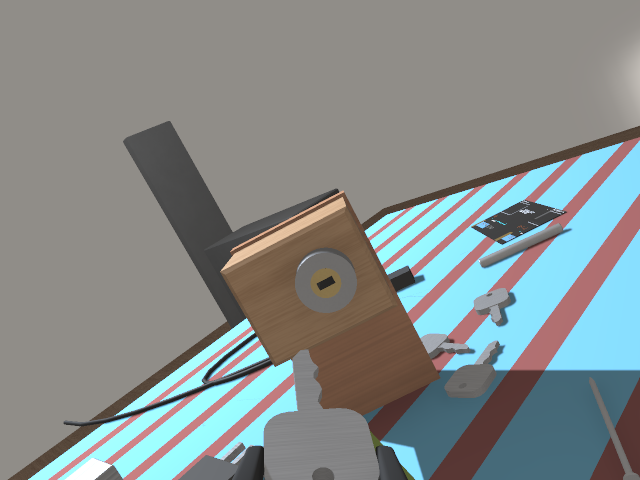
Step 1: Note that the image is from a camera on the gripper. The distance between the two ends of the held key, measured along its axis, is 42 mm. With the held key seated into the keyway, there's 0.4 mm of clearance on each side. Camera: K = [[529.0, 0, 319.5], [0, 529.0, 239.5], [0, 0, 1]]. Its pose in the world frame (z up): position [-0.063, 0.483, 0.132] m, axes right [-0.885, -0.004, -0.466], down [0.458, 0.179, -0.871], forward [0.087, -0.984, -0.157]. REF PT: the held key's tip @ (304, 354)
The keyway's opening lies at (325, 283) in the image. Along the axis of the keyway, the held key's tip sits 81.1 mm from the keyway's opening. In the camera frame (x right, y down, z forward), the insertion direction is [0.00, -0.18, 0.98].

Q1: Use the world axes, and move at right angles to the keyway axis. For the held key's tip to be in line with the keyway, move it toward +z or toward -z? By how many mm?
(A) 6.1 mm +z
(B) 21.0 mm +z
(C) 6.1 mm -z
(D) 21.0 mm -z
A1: C
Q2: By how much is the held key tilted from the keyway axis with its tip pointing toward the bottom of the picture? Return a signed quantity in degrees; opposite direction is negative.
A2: -15
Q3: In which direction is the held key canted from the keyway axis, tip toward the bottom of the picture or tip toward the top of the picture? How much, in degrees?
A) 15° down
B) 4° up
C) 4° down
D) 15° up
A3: D
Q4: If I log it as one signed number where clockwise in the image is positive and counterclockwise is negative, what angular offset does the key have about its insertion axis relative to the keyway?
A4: 28°
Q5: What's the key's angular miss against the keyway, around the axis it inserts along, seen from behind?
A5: 28 degrees clockwise
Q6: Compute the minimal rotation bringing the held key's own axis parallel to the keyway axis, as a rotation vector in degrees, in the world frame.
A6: [16, 0, 1]
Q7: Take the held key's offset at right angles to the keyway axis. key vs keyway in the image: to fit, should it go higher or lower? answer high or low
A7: low
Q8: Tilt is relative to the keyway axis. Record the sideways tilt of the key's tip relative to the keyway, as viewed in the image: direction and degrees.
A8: Left, 7°
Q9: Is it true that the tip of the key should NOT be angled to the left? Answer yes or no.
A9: yes
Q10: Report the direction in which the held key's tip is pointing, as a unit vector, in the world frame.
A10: [-0.01, -0.96, 0.28]
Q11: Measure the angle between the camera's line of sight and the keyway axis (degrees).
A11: 15°
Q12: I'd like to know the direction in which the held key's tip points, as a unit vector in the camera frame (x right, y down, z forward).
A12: [-0.12, -0.42, 0.90]
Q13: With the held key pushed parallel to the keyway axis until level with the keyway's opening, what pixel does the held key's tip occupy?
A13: (311, 273)
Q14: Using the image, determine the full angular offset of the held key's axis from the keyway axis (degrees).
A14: 16°
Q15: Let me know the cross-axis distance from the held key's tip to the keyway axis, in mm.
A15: 7.0 mm
